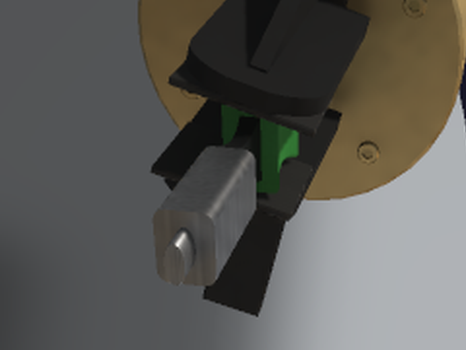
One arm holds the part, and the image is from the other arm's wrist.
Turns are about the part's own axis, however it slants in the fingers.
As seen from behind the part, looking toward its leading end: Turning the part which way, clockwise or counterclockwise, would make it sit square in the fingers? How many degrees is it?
15° counterclockwise
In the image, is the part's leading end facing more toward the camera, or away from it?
toward
